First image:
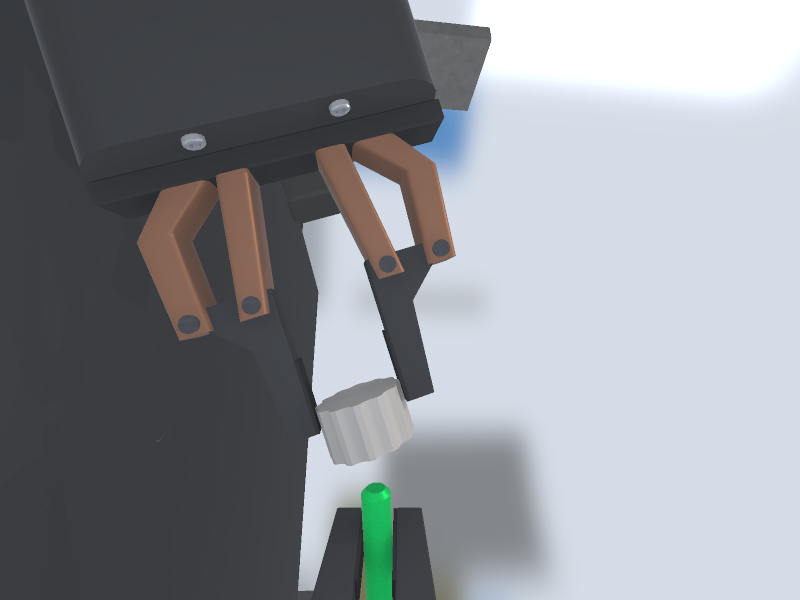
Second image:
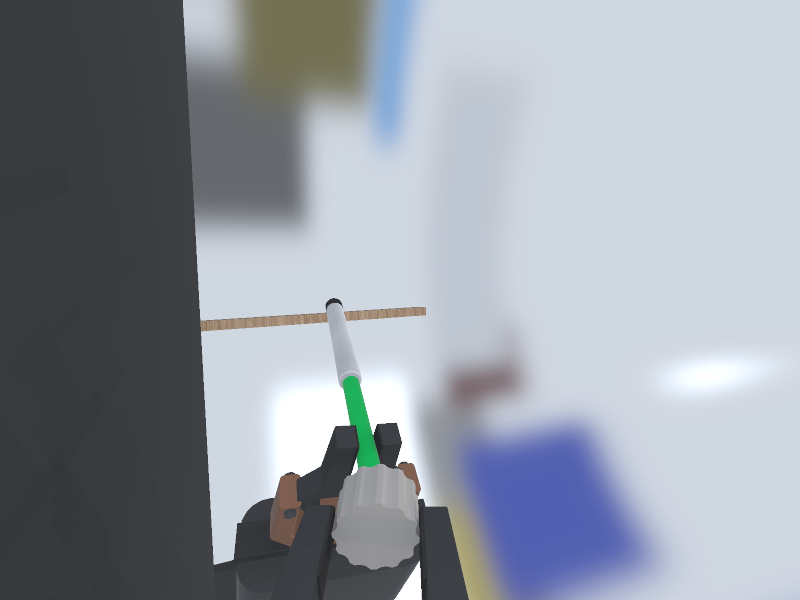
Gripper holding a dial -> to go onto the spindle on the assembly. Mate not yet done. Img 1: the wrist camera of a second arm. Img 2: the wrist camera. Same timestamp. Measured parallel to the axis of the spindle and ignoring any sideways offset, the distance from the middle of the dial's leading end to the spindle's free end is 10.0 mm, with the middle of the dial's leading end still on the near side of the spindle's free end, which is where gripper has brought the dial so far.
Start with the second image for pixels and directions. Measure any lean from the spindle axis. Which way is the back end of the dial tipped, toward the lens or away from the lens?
Toward the lens
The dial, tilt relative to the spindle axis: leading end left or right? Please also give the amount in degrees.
right, 14°
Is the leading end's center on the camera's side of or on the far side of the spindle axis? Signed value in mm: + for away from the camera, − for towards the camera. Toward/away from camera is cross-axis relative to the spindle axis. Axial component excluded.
-4.9
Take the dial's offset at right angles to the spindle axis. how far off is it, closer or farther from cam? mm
closer, 4.9 mm
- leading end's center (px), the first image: (373, 441)
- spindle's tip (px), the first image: (375, 487)
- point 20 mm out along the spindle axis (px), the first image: (372, 413)
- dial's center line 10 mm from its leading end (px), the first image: (361, 407)
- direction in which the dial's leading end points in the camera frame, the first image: [0.30, 0.95, 0.02]
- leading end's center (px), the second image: (378, 495)
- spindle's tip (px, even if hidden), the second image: (372, 480)
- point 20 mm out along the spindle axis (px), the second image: (385, 537)
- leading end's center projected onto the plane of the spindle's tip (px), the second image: (372, 469)
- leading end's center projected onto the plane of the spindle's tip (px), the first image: (374, 477)
